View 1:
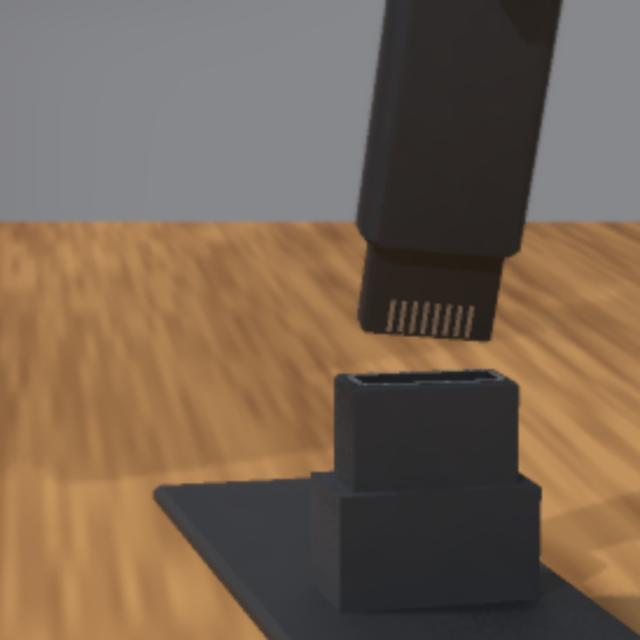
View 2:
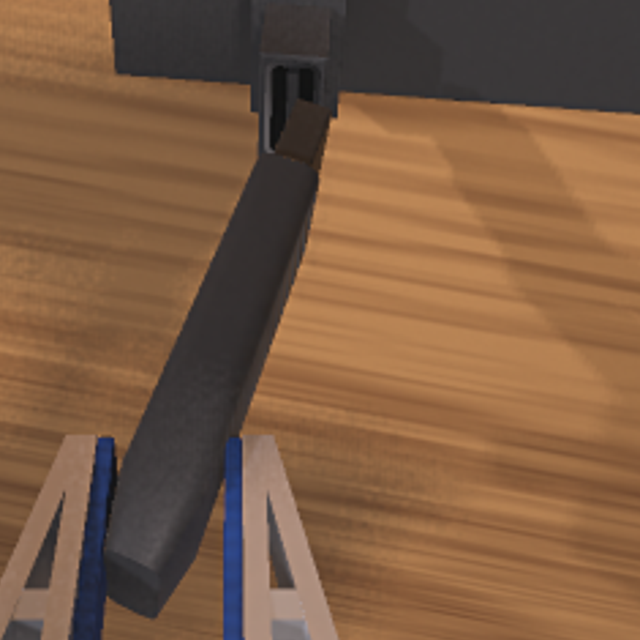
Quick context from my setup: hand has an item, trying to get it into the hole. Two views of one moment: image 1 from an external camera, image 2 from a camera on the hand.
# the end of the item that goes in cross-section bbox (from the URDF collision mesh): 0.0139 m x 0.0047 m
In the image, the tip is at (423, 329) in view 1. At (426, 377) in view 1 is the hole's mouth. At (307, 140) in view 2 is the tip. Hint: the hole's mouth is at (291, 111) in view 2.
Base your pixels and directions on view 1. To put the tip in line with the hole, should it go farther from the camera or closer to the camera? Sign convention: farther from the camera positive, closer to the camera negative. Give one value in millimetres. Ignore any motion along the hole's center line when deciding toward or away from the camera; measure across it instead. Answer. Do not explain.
-2
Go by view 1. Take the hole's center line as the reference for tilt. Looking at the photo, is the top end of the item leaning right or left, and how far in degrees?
Right, 8°
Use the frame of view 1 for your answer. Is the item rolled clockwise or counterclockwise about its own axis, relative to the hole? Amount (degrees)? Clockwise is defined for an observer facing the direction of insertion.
6° clockwise
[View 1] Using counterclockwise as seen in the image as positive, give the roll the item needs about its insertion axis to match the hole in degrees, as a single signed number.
6
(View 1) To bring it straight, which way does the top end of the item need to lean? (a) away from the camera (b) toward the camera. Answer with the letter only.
a
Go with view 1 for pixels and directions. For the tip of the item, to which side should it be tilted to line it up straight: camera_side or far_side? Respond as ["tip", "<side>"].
["tip", "camera_side"]
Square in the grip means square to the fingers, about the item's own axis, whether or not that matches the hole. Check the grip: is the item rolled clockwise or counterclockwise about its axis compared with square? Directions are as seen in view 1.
Clockwise
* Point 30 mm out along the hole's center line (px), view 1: (428, 88)
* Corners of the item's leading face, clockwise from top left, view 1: (355, 316), (483, 326), (491, 343), (362, 333)
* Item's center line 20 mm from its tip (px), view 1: (451, 149)
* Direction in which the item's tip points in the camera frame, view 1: [-0.17, 0.88, 0.43]
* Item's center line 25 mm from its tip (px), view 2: (239, 311)
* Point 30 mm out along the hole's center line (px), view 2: (273, 311)
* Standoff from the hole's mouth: 5 mm
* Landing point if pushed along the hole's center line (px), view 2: (309, 114)
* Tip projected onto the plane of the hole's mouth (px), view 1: (423, 373)
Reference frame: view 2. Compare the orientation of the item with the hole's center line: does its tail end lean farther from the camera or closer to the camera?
Farther
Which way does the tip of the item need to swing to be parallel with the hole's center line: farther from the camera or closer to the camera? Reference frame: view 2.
Farther
